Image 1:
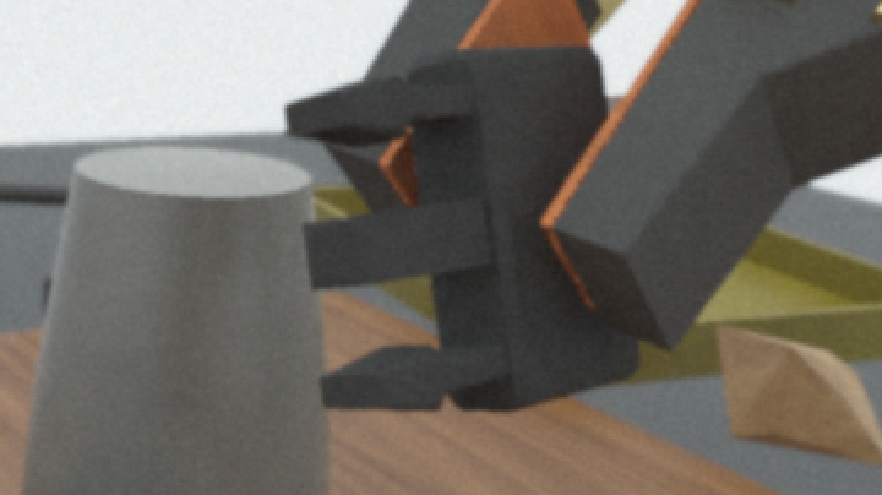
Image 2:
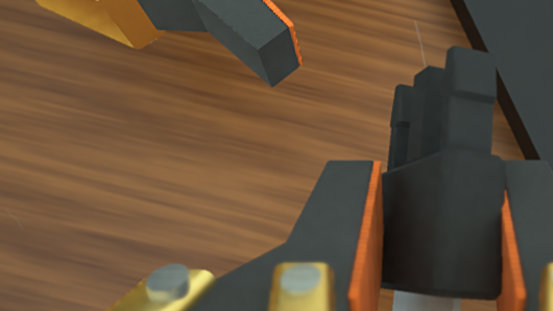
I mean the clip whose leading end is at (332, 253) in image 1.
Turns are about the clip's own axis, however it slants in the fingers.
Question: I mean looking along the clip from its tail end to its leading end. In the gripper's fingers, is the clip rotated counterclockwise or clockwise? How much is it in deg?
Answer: Clockwise, 24 degrees

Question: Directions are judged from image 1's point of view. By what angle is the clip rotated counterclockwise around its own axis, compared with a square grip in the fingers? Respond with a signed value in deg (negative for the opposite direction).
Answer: 24
